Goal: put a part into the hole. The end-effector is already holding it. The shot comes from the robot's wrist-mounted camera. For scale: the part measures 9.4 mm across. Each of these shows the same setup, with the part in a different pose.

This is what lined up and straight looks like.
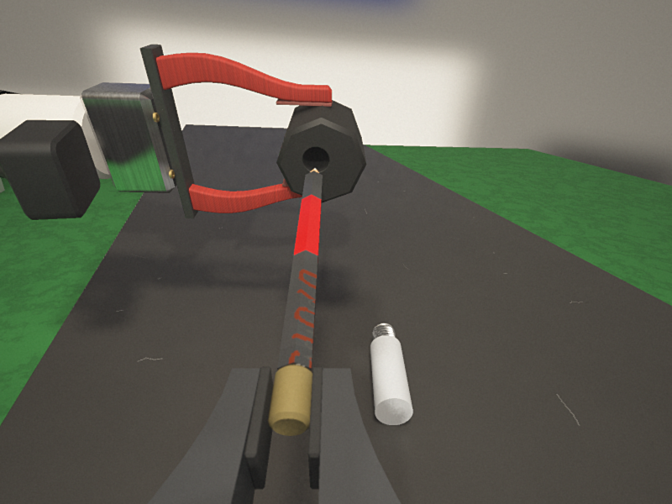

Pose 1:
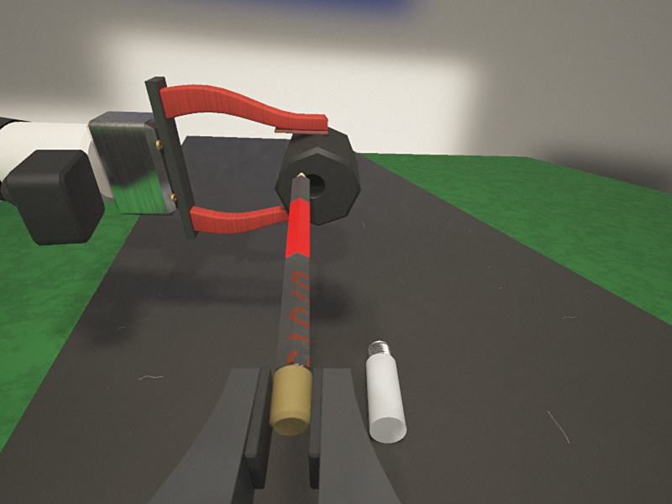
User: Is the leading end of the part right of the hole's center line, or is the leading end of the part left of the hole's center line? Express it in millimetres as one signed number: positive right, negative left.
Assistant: -6.6
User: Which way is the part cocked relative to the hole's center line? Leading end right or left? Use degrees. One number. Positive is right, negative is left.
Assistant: -3

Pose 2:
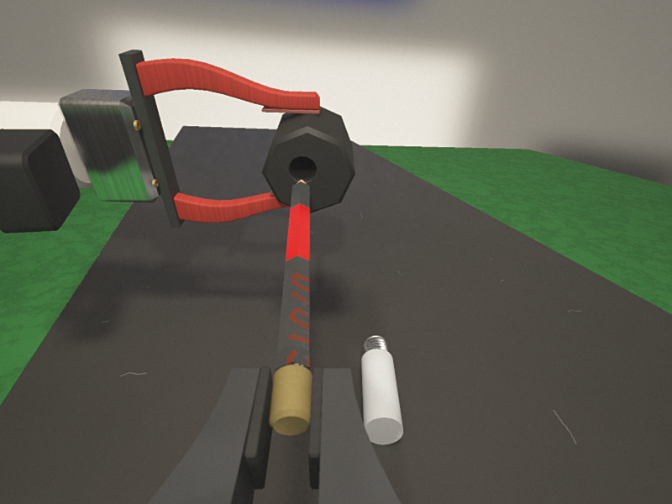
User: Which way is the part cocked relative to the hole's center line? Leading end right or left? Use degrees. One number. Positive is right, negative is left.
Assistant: -3

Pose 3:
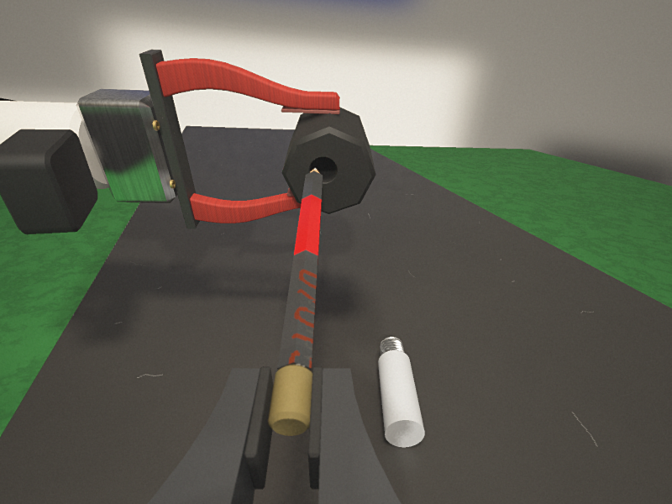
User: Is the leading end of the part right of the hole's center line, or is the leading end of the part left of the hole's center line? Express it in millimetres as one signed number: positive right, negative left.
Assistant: -4.2
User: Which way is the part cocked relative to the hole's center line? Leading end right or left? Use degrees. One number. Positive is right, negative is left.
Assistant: 0

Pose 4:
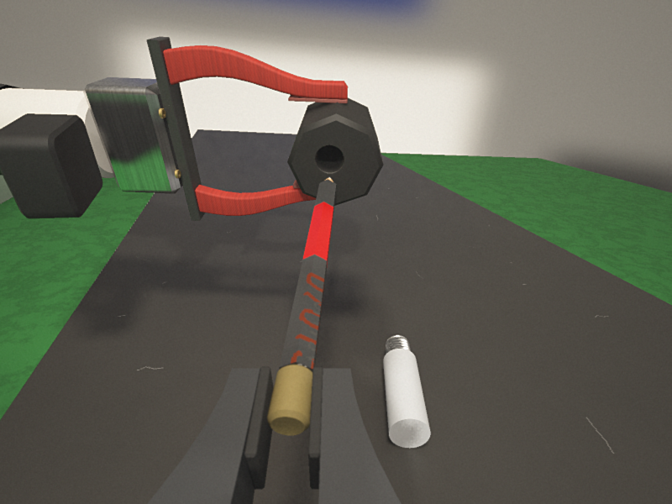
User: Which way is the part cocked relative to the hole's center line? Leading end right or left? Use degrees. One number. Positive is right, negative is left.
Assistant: 2

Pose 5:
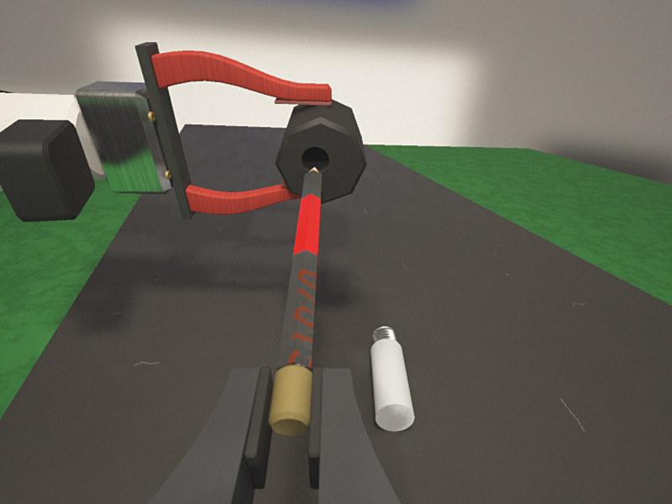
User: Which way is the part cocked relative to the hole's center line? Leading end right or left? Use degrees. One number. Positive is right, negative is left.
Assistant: 0
